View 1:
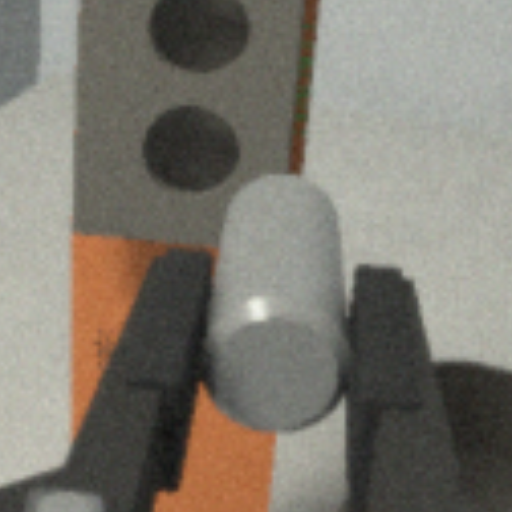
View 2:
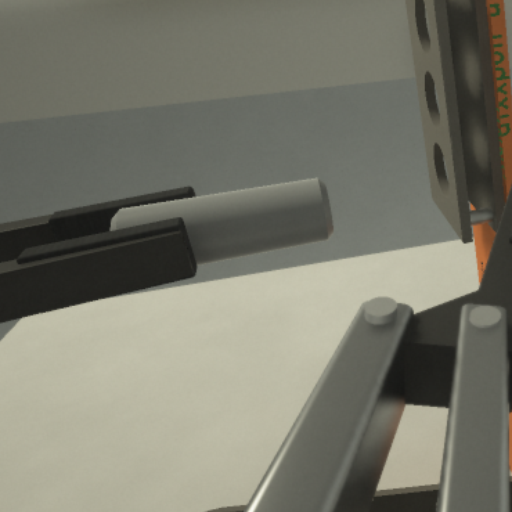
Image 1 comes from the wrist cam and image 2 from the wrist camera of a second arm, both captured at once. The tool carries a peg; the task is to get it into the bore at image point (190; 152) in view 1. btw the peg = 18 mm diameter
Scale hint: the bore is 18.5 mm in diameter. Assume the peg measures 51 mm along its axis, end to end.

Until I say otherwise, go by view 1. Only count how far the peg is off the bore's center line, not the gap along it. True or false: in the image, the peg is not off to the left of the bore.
True
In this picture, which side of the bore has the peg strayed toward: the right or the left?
It has strayed toward the right.
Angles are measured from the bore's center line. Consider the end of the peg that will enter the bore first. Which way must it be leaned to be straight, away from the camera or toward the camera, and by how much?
Toward the camera, 2°
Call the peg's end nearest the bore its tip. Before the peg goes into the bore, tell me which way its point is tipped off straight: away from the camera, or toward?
Away
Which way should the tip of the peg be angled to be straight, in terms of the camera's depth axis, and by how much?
Toward the camera, 2°
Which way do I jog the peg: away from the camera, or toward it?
away
